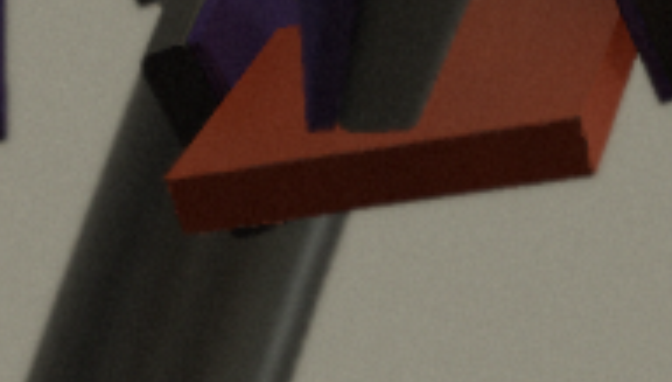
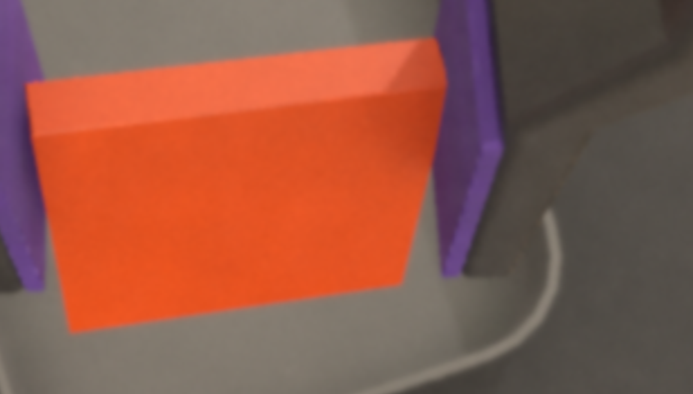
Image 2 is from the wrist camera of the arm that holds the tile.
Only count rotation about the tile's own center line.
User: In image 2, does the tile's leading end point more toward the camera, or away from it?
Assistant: away
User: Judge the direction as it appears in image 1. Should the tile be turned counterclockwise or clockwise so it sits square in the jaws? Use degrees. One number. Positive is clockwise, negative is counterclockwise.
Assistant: -8.5
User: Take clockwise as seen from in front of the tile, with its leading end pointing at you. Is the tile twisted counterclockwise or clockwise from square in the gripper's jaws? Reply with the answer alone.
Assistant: clockwise
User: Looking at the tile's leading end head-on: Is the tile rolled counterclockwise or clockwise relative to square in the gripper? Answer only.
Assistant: clockwise
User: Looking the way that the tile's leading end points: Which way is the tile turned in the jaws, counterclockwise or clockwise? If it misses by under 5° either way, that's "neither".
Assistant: counterclockwise
